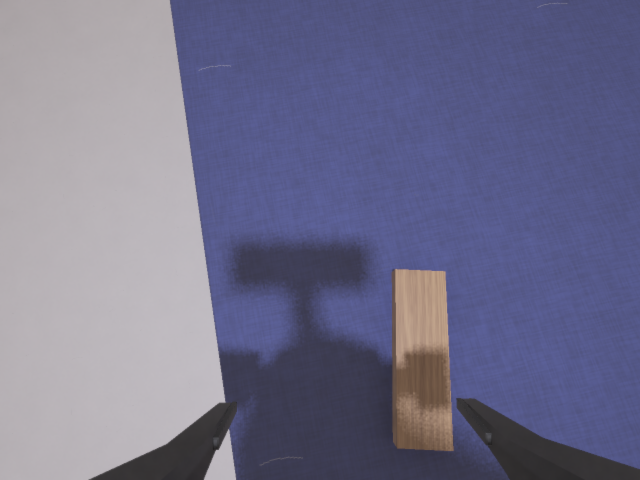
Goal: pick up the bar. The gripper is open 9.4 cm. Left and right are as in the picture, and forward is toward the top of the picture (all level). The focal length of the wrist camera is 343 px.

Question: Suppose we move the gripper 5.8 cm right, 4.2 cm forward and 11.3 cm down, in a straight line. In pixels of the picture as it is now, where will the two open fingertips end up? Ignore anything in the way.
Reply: (349, 315) and (470, 313)

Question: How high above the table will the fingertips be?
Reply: 2.9 cm

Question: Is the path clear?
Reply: Yes.

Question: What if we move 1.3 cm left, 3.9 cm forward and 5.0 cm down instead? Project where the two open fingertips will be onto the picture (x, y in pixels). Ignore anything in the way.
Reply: (239, 317) and (395, 314)

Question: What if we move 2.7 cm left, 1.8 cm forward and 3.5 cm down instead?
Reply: (205, 355) and (378, 352)

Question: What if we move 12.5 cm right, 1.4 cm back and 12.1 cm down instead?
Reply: (438, 391) and (562, 389)

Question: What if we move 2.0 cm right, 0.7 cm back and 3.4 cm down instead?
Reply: (290, 405) and (470, 402)
